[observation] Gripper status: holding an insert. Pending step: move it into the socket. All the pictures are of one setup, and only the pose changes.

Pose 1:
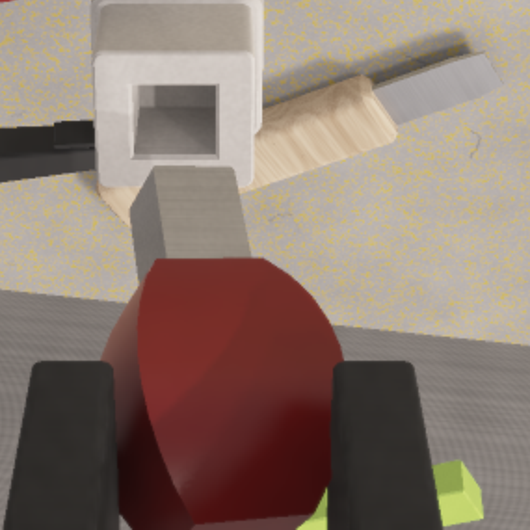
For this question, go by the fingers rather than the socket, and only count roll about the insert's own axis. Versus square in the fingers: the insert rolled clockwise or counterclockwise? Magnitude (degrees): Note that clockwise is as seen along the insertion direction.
19° clockwise
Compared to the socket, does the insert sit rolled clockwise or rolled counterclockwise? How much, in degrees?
17° clockwise
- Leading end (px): [180, 186]
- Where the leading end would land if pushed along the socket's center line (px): [183, 127]
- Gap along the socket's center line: 13 mm

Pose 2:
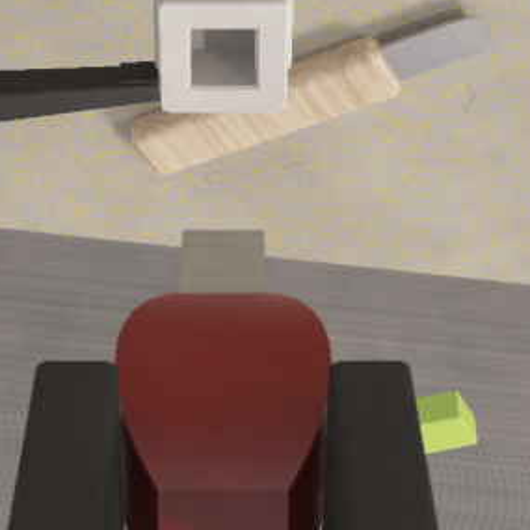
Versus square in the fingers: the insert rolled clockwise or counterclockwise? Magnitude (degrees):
0°
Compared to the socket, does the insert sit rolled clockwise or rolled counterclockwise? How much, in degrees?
0°
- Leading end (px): [223, 261]
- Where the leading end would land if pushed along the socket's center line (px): [223, 58]
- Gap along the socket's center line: 49 mm

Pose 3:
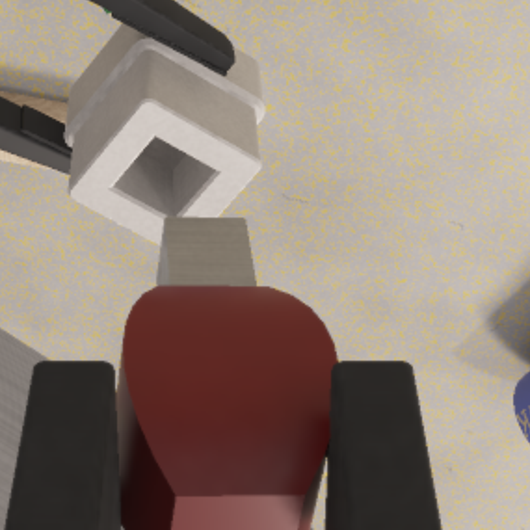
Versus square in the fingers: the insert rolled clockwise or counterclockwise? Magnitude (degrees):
7° clockwise
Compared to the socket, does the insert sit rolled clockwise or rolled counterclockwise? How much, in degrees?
29° counterclockwise
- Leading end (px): [200, 246]
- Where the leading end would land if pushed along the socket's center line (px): [196, 141]
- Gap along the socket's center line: 22 mm

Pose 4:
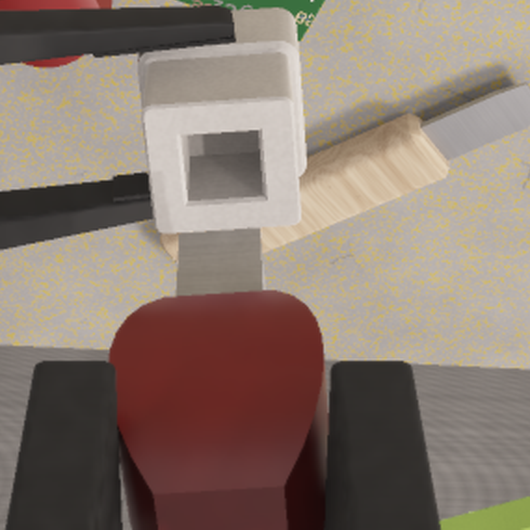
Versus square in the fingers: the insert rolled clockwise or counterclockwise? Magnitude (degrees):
5° counterclockwise
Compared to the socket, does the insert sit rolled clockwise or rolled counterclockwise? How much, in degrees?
0°
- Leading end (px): [223, 261]
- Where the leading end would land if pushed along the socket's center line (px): [223, 184]
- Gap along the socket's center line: 17 mm

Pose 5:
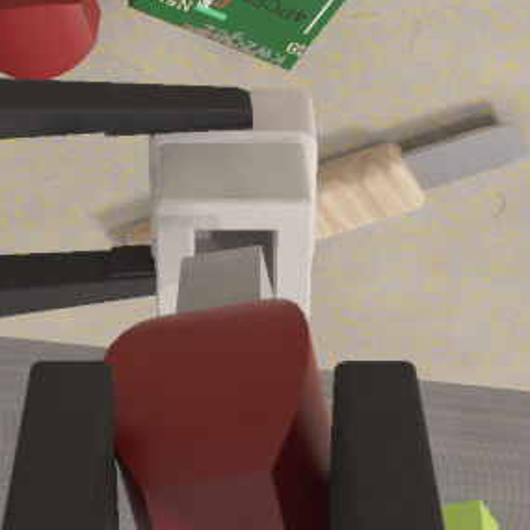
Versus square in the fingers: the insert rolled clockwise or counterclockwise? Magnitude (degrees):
12° counterclockwise
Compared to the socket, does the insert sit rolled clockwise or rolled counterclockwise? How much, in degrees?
12° counterclockwise
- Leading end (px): [229, 283]
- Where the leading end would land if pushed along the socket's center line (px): [229, 246]
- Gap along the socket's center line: 7 mm

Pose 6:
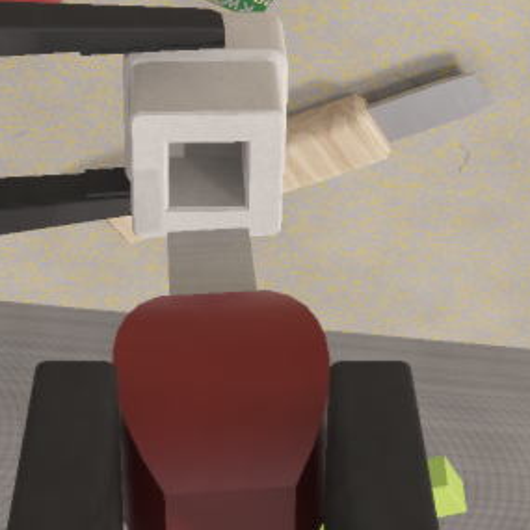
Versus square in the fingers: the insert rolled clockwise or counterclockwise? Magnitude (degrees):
1° counterclockwise
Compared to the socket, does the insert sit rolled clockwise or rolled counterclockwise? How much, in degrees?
1° counterclockwise
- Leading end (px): [208, 260]
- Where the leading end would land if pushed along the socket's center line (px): [206, 187]
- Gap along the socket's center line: 15 mm

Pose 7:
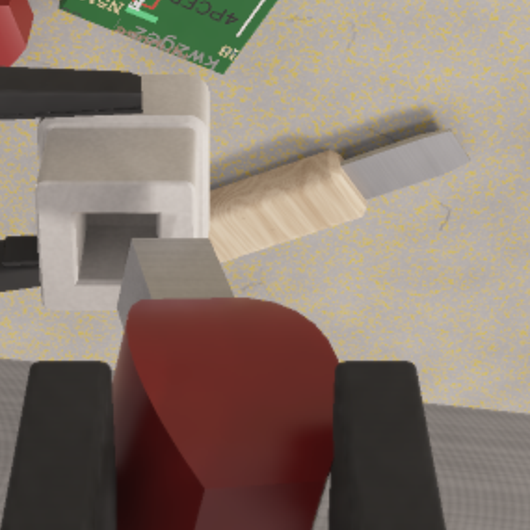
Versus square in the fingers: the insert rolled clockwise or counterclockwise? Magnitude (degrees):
12° clockwise
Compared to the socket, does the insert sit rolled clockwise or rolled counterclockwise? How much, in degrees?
12° clockwise
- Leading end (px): [162, 270]
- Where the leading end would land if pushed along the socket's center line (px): [164, 235]
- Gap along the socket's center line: 7 mm

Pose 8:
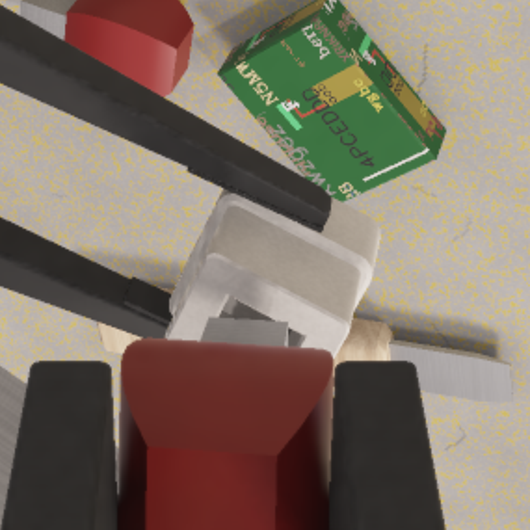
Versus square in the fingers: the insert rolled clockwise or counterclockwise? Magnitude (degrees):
1° clockwise
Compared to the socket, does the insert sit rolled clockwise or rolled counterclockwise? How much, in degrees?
25° counterclockwise
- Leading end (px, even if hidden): [248, 358]
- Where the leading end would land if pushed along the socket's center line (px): [256, 334]
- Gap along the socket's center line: 5 mm
